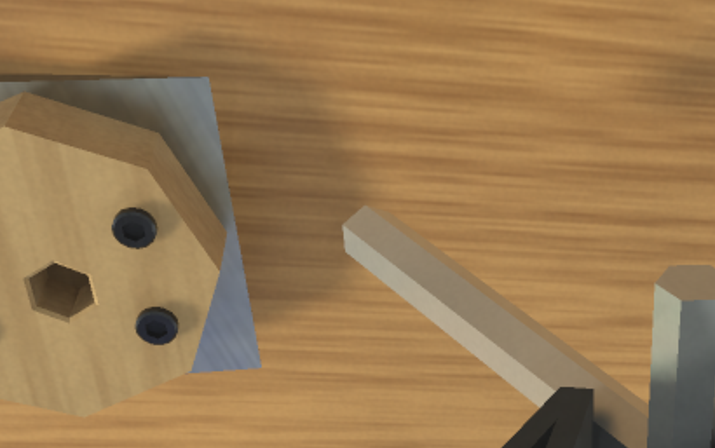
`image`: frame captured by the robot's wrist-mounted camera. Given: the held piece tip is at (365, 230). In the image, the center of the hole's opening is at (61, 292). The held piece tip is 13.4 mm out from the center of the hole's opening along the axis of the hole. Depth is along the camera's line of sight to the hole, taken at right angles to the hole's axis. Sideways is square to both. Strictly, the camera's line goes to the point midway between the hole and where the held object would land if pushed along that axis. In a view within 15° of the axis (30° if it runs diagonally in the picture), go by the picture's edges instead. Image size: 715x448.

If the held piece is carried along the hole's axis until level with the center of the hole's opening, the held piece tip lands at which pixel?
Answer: (365, 189)
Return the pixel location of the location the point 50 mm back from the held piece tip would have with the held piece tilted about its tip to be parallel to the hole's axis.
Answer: (365, 434)
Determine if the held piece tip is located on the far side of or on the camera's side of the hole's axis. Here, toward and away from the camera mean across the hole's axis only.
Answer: Camera's side
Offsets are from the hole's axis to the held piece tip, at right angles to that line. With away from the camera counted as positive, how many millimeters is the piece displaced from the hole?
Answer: -27 mm
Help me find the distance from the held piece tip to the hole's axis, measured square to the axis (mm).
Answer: 45 mm
